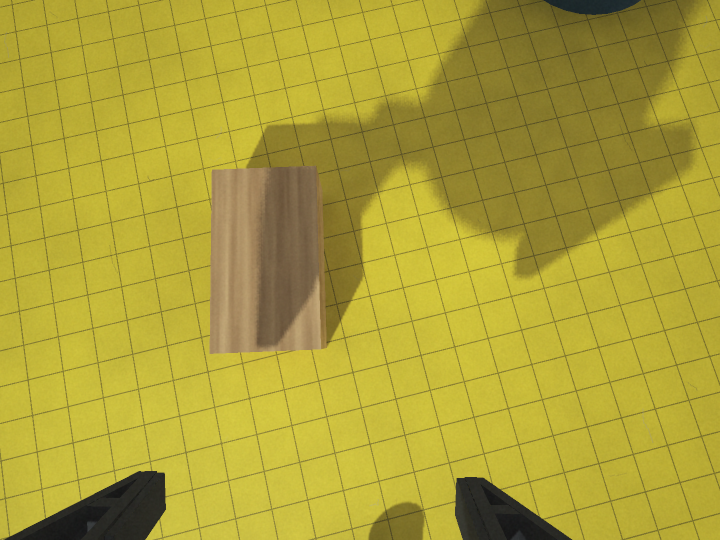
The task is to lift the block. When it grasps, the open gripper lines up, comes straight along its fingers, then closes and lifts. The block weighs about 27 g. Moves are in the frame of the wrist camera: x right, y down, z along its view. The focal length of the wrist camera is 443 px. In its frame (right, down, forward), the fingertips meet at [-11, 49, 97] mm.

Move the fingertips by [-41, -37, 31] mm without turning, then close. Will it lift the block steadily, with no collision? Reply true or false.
false

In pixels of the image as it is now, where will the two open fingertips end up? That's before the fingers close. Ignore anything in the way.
[72, 309] and [290, 313]

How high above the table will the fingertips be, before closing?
31 mm

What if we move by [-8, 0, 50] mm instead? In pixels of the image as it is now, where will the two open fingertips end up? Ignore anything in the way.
[208, 415] and [399, 419]

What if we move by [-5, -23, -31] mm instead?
[40, 440] and [463, 448]

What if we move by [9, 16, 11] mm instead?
[223, 532] and [482, 537]

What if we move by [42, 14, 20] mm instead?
[360, 504] and [599, 508]

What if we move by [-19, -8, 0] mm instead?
[80, 453] and [369, 458]

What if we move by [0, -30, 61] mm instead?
[241, 322] and [418, 324]

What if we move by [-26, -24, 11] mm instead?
[79, 368] and [338, 372]
